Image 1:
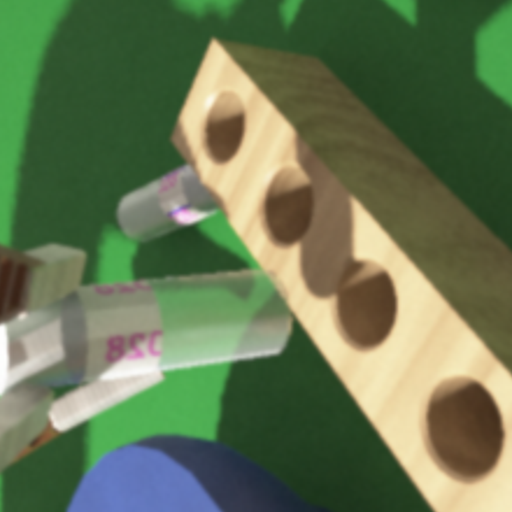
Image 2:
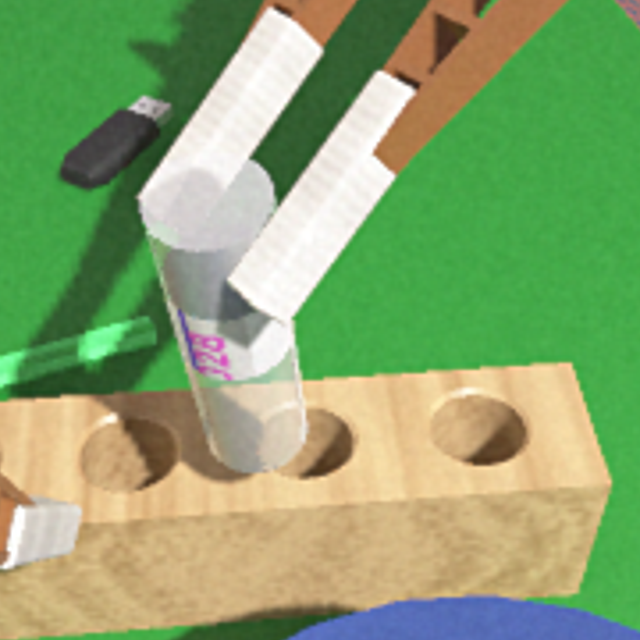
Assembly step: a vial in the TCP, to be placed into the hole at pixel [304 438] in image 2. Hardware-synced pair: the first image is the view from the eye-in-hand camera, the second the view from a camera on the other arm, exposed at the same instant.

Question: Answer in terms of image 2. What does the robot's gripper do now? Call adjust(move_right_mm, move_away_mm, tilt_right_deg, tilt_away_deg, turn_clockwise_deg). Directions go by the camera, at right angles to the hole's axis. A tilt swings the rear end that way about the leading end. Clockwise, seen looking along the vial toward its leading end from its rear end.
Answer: adjust(9.8, 11.8, 4, 10, 0)
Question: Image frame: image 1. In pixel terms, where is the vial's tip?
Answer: [272, 310]
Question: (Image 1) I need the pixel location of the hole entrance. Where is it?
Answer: [362, 302]
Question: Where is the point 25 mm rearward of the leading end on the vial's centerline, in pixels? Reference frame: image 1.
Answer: [176, 322]
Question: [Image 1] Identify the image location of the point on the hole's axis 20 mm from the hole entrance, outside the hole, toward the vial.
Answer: [298, 305]
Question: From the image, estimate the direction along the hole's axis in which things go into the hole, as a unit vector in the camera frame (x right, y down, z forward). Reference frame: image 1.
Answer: [0.77, 0.05, 0.63]
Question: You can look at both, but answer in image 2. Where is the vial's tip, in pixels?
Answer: [257, 432]
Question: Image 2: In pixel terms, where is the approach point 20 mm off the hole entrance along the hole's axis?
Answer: [303, 372]
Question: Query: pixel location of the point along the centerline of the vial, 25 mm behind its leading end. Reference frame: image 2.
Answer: [241, 358]
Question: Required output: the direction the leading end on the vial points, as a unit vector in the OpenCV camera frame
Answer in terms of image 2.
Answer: [0.07, 0.49, 0.87]
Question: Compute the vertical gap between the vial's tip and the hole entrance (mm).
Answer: 15.2
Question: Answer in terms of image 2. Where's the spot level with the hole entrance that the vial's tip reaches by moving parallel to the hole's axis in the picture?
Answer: [260, 481]
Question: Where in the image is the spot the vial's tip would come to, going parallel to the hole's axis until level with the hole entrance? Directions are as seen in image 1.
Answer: [320, 308]
